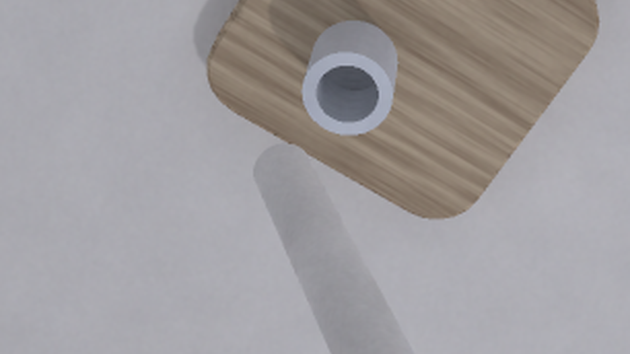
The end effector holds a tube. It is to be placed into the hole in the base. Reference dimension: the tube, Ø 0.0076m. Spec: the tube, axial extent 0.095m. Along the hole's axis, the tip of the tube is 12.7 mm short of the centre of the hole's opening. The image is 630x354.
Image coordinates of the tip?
(282, 170)
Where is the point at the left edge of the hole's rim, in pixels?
(316, 86)
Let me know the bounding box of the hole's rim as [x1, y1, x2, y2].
[316, 65, 378, 122]
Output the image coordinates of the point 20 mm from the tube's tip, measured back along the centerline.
(316, 238)
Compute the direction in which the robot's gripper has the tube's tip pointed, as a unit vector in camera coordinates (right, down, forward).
[-0.32, -0.38, 0.87]
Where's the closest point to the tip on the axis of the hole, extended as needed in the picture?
(338, 134)
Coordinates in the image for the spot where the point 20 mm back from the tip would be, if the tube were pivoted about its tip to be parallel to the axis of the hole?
(260, 248)
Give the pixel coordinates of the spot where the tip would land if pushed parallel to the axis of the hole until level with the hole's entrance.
(294, 128)
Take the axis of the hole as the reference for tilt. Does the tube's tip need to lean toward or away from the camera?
It needs to lean toward the camera.
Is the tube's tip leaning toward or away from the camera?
It's leaning away from the camera.
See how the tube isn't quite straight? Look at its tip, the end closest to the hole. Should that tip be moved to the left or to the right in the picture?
Right
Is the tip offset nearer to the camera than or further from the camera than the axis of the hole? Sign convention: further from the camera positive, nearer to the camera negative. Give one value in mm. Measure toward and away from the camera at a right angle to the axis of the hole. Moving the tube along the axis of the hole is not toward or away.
6.9
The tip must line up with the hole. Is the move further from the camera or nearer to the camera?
Nearer
